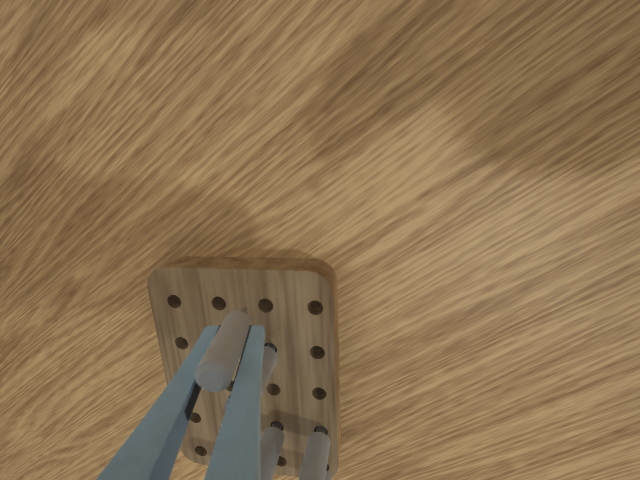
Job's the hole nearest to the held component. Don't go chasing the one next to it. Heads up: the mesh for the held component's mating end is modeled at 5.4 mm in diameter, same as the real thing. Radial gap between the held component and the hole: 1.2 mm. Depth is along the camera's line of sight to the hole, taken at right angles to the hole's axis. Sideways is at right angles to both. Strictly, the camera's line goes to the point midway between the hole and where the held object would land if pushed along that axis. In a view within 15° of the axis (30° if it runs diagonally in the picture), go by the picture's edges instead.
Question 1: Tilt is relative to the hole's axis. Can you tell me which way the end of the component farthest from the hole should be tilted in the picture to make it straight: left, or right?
Left

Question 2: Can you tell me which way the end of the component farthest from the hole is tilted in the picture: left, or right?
Right

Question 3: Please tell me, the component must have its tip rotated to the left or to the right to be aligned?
To the right.

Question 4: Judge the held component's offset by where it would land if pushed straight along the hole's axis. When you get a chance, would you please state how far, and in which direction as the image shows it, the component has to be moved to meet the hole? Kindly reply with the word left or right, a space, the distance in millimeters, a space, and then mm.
right 7.3 mm

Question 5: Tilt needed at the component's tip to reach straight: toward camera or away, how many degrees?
Toward, 6°
